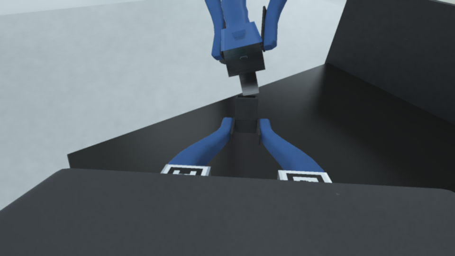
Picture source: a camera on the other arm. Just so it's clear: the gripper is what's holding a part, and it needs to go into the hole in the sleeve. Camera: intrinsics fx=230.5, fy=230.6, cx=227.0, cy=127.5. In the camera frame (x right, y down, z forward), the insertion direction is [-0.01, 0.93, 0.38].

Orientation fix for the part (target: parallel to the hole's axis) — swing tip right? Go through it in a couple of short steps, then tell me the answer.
Tip at (251, 93)
50 mm back along its center line: (234, 8)
If it were straight, that would be at (255, 5)
The difference has a component of 20.4 px left
At about 1.78 px/mm, that's 20.4 / 1.78 = 11.5 mm
Its tail end leans asin(11.5 / 50) = 13° that way, so its tip points right
Answer: no
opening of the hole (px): (246, 96)
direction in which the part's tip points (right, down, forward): [0.22, 0.90, 0.36]
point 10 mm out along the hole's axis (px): (247, 80)
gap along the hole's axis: 1.8 mm
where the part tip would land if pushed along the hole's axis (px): (251, 96)
